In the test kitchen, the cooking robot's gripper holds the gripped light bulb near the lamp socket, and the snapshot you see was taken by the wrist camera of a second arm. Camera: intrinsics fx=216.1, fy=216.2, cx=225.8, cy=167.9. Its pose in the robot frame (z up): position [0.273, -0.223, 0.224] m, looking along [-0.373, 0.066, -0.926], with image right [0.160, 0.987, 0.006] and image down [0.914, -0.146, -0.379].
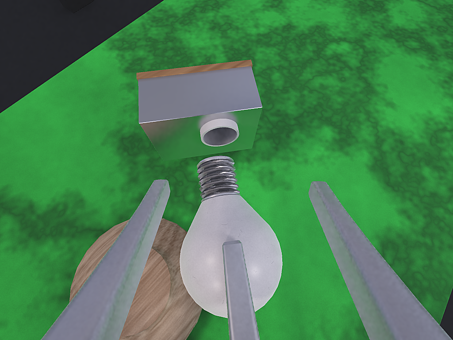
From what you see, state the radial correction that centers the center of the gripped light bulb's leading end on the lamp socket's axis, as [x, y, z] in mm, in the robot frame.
[0.0, 7.2, -11.9]
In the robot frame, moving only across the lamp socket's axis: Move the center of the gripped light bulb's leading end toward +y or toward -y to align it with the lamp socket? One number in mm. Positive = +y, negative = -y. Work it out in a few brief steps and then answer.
Move to the right ≈ 6.7 mm, along [0.00, 1.00, 0.04]
Move further from the camera ≈ 12.2 mm, along [0.00, 0.04, -1.00]
y: 6.7 × 1.0 + 12.2 × 0.04 = 7.2 mm
Answer: 7.2
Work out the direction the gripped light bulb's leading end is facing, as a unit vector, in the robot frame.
[-1.00, -0.01, 0.02]
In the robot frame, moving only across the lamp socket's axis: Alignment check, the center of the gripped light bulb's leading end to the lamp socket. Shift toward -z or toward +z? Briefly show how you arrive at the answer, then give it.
Move to the right ≈ 6.7 mm, along [0.00, 1.00, 0.04]
Move further from the camera ≈ 12.2 mm, along [0.00, 0.04, -1.00]
z: 6.7 × 0.04 + 12.2 × -1.0 = -11.9 mm
Answer: -z
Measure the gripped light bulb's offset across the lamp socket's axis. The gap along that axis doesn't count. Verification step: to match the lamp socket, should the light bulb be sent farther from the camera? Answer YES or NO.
YES
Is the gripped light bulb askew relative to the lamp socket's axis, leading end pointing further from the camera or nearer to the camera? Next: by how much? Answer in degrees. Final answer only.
Nearer, 1 degree
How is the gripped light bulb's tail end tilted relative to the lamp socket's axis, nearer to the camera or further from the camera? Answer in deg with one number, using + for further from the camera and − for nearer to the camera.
1
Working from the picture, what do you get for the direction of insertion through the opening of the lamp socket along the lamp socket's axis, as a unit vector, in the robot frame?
[-1.00, 0.00, 0.00]
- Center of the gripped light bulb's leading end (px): (215, 163)
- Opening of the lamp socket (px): (220, 137)
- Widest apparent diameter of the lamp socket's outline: 34 px
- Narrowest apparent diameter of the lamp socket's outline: 17 px
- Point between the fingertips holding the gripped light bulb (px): (230, 248)
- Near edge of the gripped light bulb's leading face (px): (213, 156)
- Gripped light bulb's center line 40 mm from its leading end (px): (225, 222)
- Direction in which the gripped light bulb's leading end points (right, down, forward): [-0.17, -0.92, 0.35]
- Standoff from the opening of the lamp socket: 26.6 mm
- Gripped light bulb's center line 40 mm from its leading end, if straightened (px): (224, 222)
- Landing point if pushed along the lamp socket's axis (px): (209, 129)
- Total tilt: 2 degrees
